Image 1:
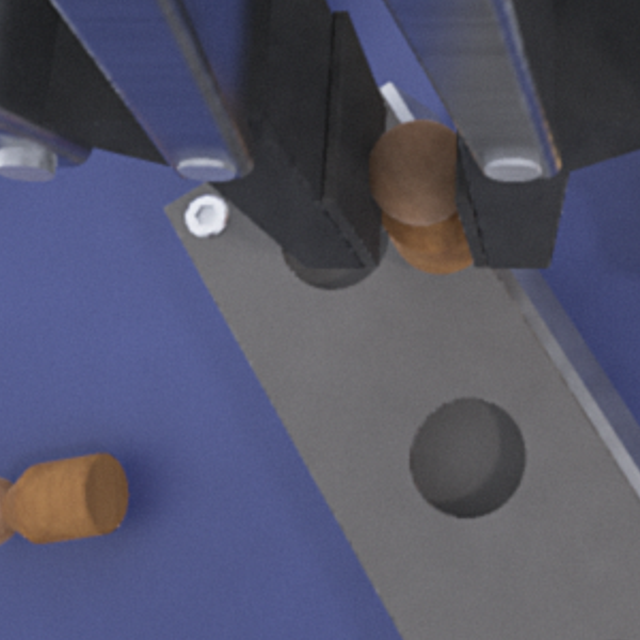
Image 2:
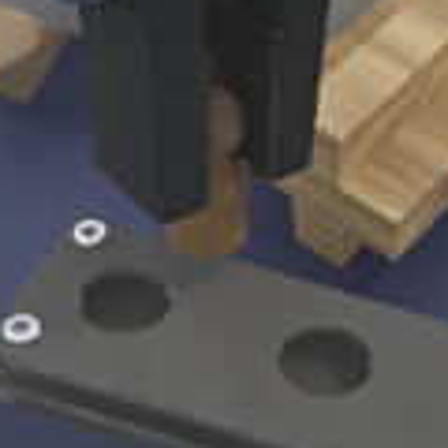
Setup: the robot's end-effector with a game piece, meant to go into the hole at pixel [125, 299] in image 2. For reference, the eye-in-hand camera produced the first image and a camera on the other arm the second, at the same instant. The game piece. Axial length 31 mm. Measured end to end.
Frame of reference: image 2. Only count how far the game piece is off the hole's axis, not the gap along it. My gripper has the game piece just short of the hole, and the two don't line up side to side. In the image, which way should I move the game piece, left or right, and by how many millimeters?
Left, 14.8 mm
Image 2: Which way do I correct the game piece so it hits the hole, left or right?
left
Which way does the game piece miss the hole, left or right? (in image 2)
right
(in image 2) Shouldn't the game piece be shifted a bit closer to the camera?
Yes
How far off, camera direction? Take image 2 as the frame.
8.7 mm too far from the camera.
